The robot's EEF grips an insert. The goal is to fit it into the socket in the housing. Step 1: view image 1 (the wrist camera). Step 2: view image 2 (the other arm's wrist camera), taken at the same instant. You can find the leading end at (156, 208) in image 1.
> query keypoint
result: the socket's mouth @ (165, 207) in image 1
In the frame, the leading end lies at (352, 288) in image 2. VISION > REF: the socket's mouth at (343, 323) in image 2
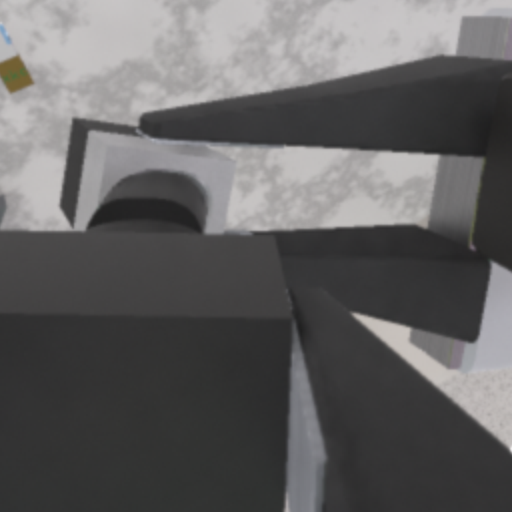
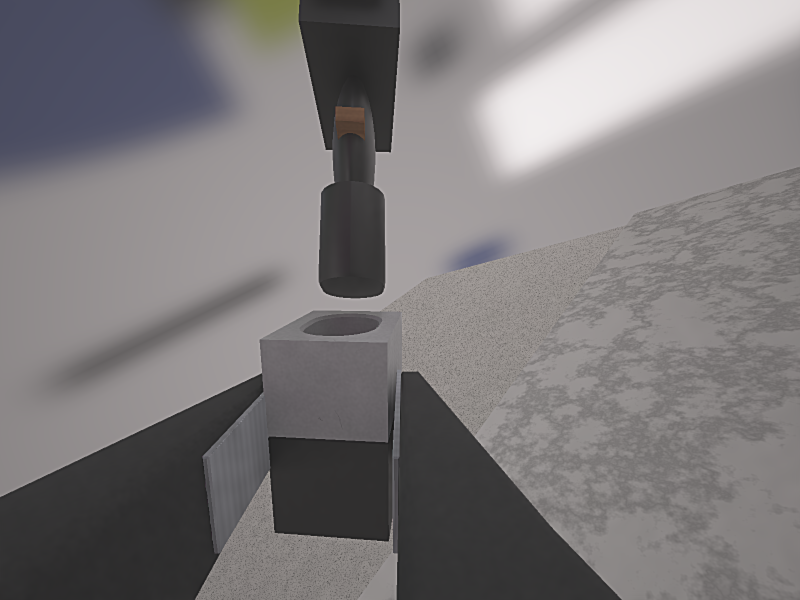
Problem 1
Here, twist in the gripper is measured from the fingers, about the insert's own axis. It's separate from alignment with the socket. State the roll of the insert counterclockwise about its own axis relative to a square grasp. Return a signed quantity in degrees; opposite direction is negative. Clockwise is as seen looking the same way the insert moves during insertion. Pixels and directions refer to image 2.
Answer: -0.8
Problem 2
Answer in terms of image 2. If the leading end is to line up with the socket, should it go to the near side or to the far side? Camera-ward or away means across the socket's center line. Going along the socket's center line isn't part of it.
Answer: near side
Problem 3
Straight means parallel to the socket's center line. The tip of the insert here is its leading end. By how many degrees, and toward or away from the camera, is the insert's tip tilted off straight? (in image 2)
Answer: 21.9 degrees, toward the camera.
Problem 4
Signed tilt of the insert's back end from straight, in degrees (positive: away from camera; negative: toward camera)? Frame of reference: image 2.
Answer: +21.9°
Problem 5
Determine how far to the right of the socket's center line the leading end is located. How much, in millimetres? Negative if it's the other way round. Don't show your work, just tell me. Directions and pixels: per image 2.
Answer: 3
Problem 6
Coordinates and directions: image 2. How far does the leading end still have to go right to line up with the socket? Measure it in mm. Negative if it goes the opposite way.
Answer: -3
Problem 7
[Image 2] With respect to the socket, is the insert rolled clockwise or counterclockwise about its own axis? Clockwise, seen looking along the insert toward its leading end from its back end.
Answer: counterclockwise
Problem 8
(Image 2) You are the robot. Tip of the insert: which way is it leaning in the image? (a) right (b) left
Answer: b
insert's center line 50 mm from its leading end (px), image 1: (123, 293)
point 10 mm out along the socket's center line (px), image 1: (178, 219)
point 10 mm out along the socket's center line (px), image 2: (341, 282)
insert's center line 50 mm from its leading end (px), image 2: (355, 119)
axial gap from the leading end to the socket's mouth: 8 mm
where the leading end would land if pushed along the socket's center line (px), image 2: (353, 319)
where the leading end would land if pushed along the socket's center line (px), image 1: (147, 199)
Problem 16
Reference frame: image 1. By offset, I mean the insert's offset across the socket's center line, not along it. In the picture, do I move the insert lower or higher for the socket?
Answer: Move it lower in the picture.
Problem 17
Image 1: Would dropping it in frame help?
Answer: Yes
